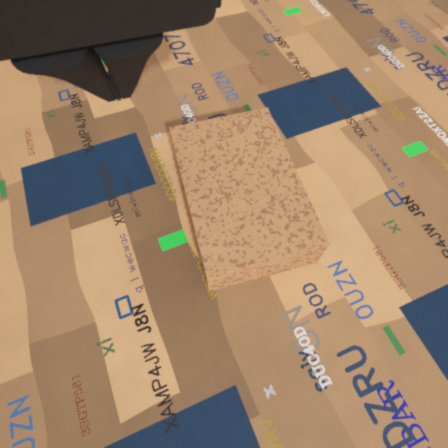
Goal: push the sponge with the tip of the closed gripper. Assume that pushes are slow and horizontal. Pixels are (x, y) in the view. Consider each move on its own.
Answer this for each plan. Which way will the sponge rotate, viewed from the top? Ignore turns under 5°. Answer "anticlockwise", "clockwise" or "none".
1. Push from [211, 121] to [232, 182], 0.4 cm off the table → none
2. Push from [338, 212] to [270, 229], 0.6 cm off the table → clockwise
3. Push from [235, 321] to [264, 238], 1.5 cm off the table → anticlockwise
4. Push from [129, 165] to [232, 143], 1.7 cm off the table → clockwise
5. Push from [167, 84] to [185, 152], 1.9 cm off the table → anticlockwise
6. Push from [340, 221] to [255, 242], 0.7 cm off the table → clockwise
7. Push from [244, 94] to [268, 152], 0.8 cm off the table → clockwise
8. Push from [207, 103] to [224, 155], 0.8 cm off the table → none
